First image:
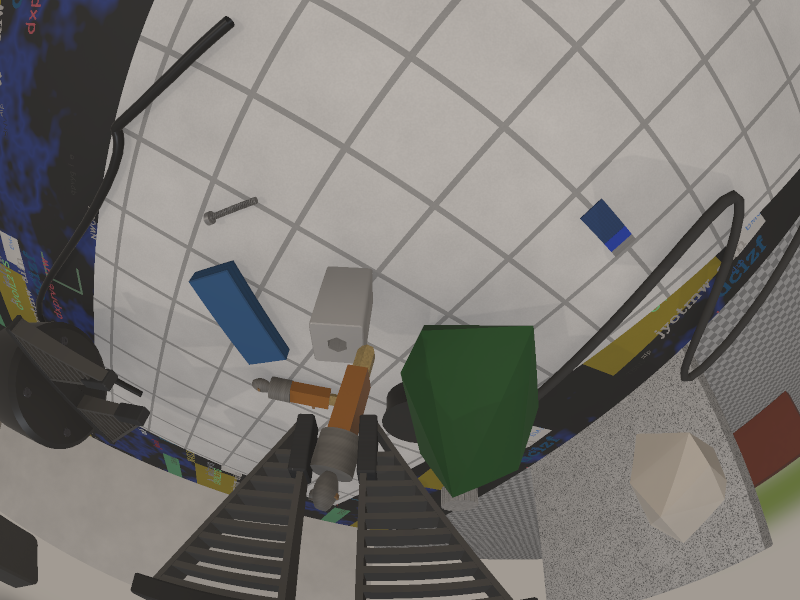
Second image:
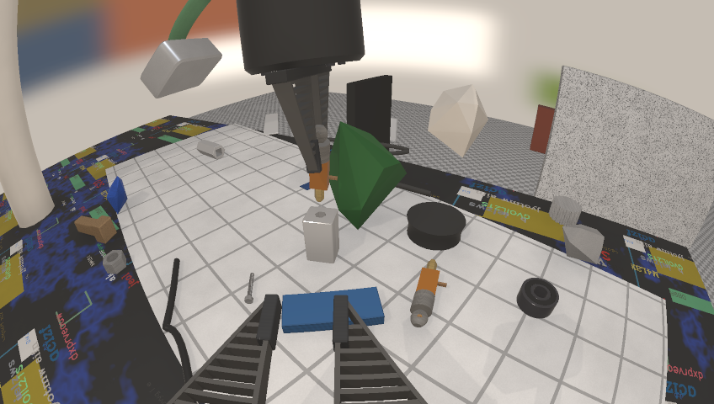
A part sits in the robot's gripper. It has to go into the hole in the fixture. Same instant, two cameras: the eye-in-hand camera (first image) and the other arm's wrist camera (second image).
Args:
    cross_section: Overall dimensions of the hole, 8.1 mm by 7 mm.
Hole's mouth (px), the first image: (337, 344)
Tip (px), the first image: (368, 348)
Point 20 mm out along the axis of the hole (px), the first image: (328, 388)
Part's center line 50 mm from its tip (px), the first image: (328, 482)
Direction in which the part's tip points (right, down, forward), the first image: [0.18, -0.70, 0.69]
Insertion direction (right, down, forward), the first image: [0.04, -0.65, 0.76]
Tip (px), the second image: (319, 200)
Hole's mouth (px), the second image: (320, 214)
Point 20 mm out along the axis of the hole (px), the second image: (318, 188)
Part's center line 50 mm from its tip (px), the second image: (319, 137)
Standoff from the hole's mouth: 4.2 mm
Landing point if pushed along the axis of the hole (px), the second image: (319, 205)
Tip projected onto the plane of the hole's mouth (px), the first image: (369, 339)
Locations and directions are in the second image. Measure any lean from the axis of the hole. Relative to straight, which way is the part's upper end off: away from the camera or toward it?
Its upper end is off toward the camera.
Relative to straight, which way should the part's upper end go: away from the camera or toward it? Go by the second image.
Its upper end should go away from the camera.
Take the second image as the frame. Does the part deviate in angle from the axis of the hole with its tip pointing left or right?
Left
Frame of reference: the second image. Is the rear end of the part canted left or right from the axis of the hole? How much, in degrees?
Right, 3°
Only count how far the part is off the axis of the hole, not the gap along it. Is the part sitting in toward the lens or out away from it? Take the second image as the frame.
out
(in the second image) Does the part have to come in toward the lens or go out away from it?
in
